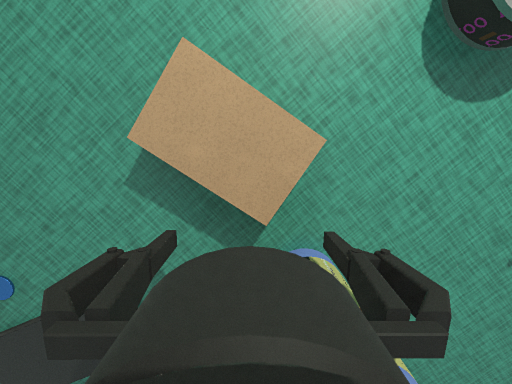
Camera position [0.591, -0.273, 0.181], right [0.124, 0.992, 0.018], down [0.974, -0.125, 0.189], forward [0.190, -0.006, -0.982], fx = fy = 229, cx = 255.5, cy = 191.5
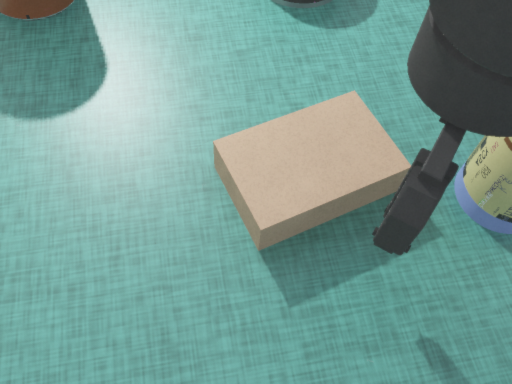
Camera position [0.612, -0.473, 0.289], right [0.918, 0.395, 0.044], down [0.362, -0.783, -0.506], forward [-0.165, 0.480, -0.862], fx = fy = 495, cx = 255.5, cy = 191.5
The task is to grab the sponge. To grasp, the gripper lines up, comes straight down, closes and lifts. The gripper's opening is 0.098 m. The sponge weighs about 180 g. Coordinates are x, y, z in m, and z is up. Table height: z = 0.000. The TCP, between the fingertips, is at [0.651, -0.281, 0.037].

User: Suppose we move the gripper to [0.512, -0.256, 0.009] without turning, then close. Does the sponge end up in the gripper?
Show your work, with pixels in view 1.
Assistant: Open fingertips: [188, 23] and [334, 26]
Their height above the table: 0.009 m
Way in: clear.
Between the pads: nothing. They close 0.011 m to the side of it.
Answer: No.

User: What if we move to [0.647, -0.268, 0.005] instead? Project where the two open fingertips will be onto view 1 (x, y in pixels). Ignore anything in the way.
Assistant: [204, 216] and [326, 217]

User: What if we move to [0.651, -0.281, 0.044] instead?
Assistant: [172, 243] and [327, 244]

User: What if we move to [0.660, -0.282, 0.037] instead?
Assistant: [178, 251] and [323, 252]

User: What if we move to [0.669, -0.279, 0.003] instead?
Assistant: [196, 244] and [315, 244]
